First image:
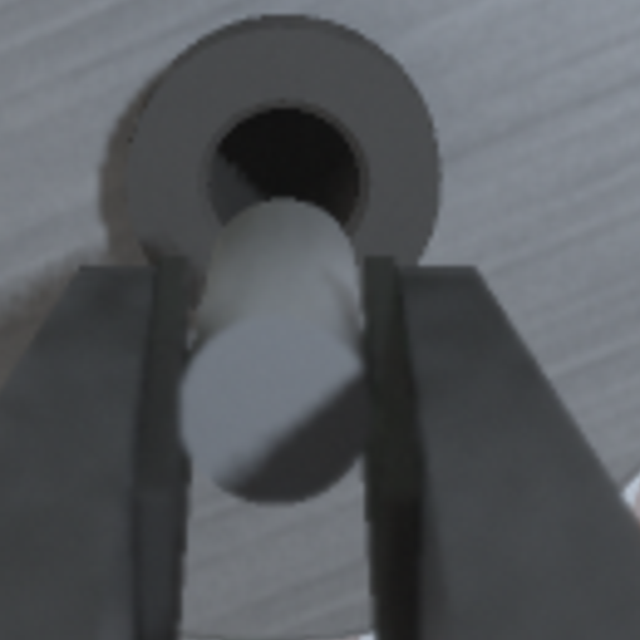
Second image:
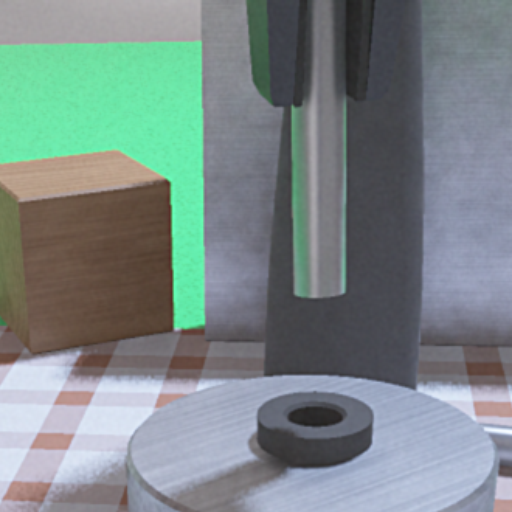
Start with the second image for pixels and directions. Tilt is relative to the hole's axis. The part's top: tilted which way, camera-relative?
Away from the camera.
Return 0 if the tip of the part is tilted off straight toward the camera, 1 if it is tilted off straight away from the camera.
0
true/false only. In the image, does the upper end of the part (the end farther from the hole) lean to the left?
true
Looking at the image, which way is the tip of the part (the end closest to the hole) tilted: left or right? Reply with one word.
right
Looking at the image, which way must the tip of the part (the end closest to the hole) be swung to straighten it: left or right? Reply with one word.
left
